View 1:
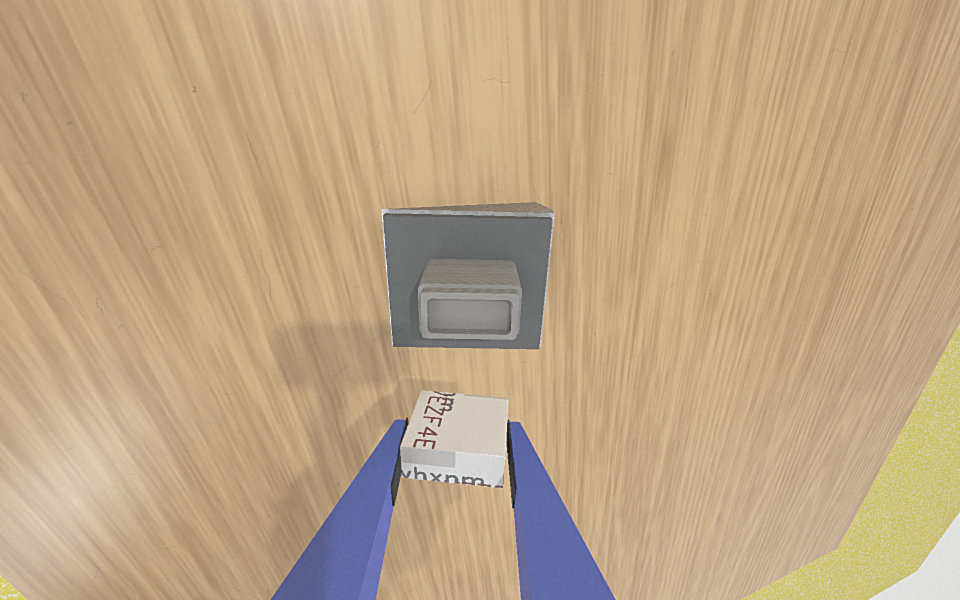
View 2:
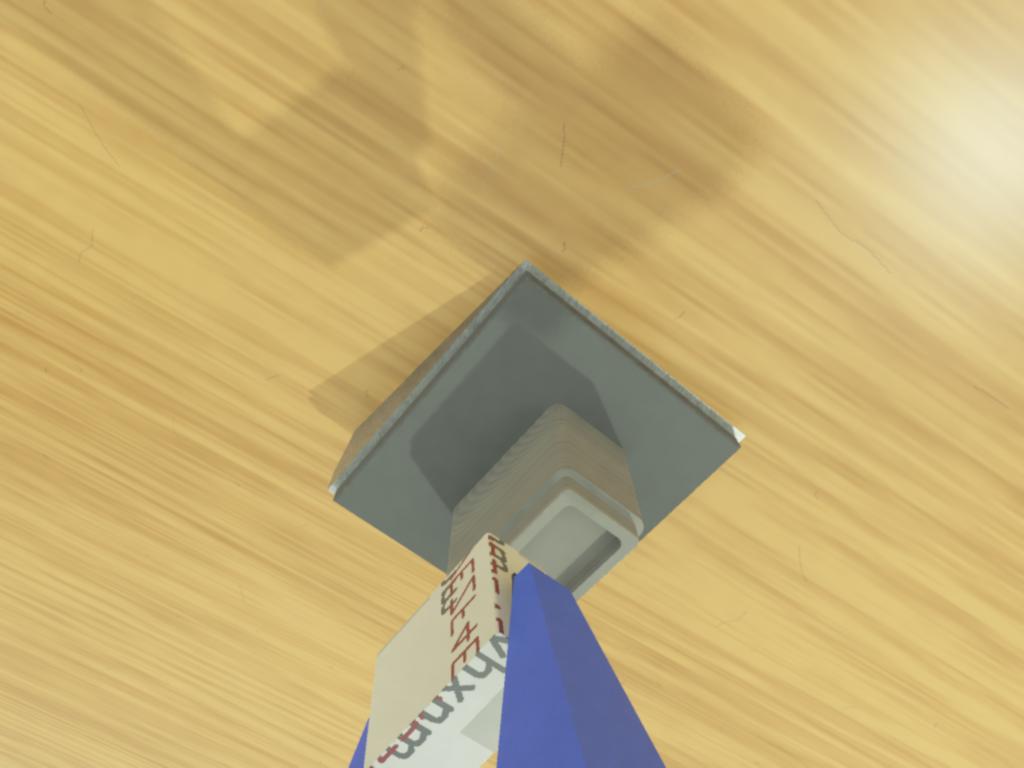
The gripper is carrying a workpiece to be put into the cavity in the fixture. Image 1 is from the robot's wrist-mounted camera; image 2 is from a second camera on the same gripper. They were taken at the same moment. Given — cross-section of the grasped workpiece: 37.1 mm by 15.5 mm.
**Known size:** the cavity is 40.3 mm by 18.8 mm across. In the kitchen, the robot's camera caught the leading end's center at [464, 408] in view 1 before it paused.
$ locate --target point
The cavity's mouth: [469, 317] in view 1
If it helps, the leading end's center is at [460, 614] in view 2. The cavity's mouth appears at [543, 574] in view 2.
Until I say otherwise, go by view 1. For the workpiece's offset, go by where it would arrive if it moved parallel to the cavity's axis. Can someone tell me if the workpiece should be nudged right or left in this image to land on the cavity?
It should be nudged right.
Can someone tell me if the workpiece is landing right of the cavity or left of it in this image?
It's landing left of it.
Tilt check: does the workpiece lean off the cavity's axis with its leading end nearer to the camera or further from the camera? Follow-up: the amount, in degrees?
0°
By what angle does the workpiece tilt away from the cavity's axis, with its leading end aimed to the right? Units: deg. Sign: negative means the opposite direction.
6
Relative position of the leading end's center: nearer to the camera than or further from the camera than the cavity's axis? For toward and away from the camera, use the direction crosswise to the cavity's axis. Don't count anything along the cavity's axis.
further
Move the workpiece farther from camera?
No
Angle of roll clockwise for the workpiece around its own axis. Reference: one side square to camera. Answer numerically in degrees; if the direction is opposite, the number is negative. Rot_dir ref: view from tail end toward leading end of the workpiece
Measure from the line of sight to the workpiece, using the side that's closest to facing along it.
-8
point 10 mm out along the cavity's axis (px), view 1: [469, 327]
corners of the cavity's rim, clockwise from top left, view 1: [426, 298], [512, 300], [510, 334], [427, 333]
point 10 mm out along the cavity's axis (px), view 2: [545, 601]
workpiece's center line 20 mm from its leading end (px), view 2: [462, 680]
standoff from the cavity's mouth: 35 mm
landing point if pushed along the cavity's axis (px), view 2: [467, 517]
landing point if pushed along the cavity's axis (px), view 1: [466, 362]
